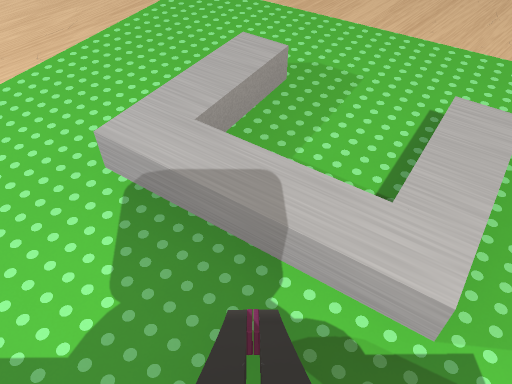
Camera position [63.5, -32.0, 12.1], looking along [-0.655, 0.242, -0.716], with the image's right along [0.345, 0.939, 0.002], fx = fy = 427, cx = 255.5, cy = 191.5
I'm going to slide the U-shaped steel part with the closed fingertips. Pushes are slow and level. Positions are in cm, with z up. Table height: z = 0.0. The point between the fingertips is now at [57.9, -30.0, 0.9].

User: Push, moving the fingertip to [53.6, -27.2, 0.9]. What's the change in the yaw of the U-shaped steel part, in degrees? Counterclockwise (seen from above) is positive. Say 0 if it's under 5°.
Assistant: 0
